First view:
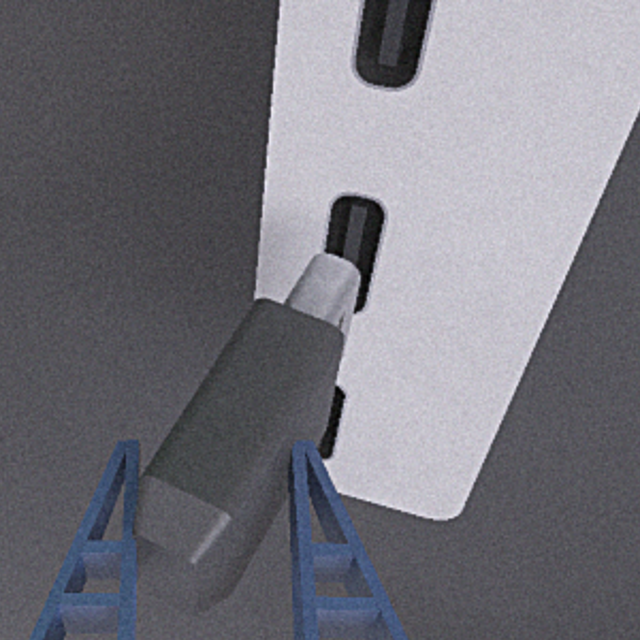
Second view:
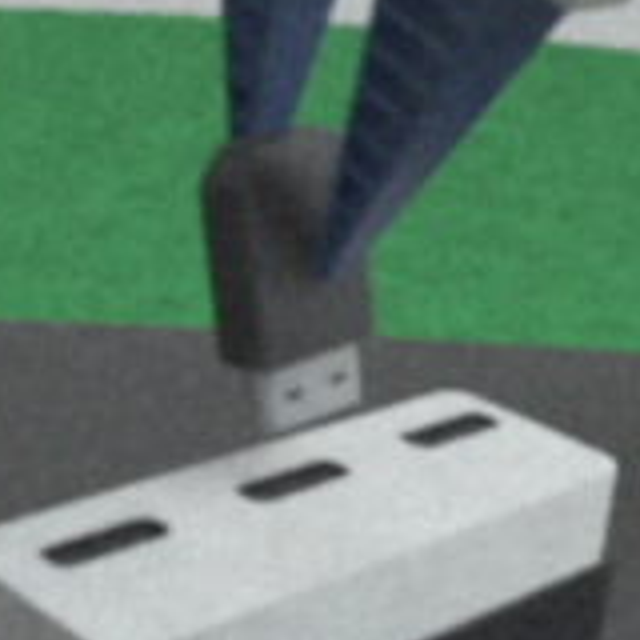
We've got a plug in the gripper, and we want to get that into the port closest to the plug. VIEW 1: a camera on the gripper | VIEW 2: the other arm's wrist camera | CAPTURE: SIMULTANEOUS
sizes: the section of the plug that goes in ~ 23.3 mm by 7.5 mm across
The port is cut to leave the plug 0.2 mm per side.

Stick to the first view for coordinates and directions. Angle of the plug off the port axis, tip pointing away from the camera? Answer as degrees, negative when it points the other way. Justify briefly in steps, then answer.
Tip at (328, 309)
30 mm back along its center line: (234, 465)
If it were straight, that would be at (268, 466)
The difference has a component of 13.8 px further from the camera
At about 4.17 px/mm, that's 13.8 / 4.17 = 3.3 mm
Its back end leans asin(3.3 / 30) = 6° that way, so its tip points nearer to the camera
Answer: -6
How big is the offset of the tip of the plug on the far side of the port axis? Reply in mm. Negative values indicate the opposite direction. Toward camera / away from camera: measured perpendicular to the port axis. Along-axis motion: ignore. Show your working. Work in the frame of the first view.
The first view: tip at (328, 309), port at (349, 257)
The second view: tip at (304, 413), port at (293, 480)
Let g be the gap along the axis, d the offset away from the first view's camera, and s the offset to the right in the first view
s ≈ -0.1 mm
In the first view it looks 7.8 mm out along the axis: 0.69 g + 0.73 d = 7.8
In the second view it looks 11.9 mm out along the axis: 0.91 g - 0.25 d - 0.34 s = 11.9
Solving: g = 12.7 mm, d = -1.3 mm
Answer: -1.3
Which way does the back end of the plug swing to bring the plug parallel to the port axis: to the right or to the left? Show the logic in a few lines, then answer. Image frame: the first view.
Tip at (328, 309)
30 mm back along its center line: (234, 465)
If it were straight, that would be at (268, 466)
The difference has a component of 33.4 px to the left
At about 7.44 px/mm, that's 33.4 / 7.44 = 4.5 mm
Its back end leans asin(4.5 / 30) = 9° that way, so its tip points to the right
Answer: right
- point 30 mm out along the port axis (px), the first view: (294, 401)
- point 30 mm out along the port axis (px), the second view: (306, 321)
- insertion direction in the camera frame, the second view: [-0.07, 0.89, 0.45]
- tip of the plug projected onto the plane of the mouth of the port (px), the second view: (299, 479)
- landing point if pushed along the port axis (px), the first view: (350, 251)
